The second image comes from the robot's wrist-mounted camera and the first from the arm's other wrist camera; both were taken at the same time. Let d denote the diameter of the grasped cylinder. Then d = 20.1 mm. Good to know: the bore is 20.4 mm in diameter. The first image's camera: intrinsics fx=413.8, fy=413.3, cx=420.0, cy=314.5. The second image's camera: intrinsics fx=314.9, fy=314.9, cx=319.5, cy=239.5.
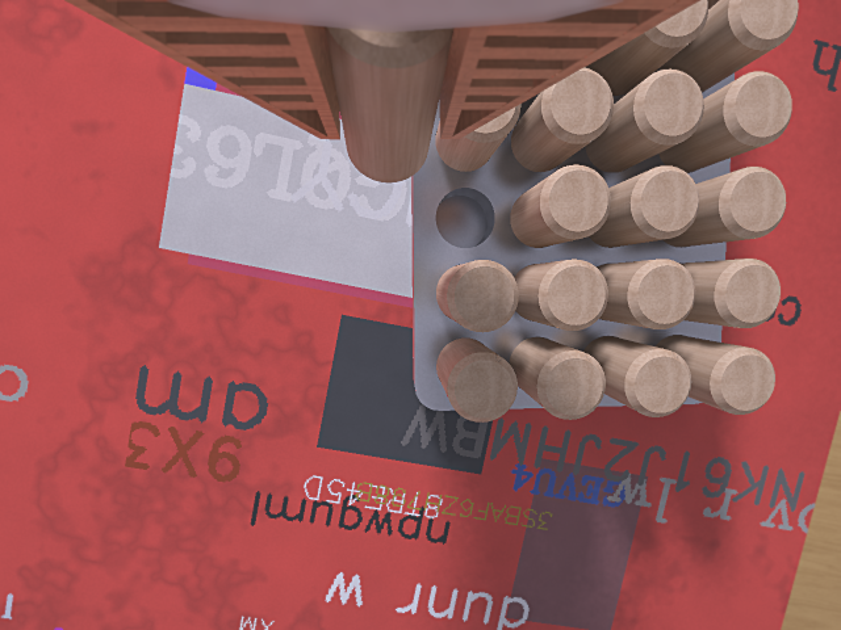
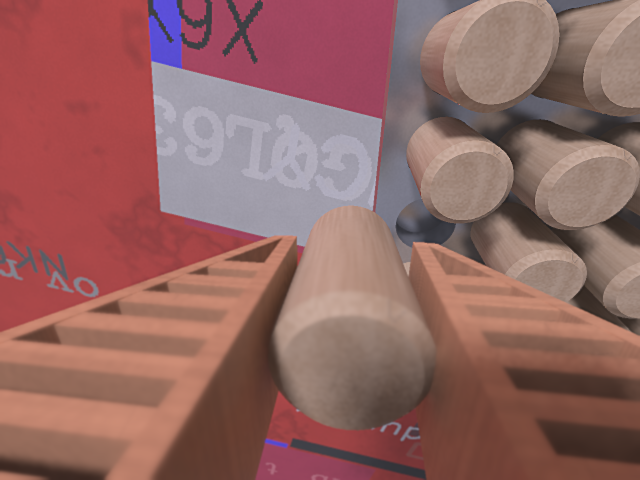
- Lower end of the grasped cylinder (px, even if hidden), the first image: (387, 147)
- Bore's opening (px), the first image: (465, 218)
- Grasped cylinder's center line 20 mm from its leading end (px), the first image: (388, 96)
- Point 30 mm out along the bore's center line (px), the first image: (484, 200)
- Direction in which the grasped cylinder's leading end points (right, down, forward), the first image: [-0.09, 0.11, 0.99]
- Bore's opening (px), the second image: (425, 224)
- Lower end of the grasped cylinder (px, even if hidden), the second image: (350, 244)
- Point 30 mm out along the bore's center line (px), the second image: (443, 277)
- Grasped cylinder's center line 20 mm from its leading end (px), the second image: (350, 282)
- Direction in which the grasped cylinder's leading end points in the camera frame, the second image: [0.09, -0.34, 0.94]
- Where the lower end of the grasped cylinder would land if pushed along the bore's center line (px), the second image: (354, 189)
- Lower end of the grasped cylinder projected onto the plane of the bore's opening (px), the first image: (389, 182)
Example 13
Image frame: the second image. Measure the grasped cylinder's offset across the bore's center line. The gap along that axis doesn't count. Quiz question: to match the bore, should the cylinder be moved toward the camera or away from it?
Away from it
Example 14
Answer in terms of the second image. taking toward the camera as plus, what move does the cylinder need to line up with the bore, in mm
-18.2 mm
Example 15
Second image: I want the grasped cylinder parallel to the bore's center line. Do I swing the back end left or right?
Left
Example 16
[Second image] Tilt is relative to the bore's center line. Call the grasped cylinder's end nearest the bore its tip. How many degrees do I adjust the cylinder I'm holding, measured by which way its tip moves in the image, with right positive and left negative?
4°
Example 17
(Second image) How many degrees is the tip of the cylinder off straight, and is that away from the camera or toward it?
10°, away from the camera
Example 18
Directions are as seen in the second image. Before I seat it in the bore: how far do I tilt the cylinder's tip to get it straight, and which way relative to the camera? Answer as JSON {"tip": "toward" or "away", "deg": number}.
{"tip": "toward", "deg": 10}
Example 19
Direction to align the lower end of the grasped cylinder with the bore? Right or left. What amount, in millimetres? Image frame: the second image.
21.6 mm right
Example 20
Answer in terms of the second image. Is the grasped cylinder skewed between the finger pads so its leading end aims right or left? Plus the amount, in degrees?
2° left
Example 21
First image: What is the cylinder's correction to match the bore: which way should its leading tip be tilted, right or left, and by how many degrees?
Right, 2 degrees
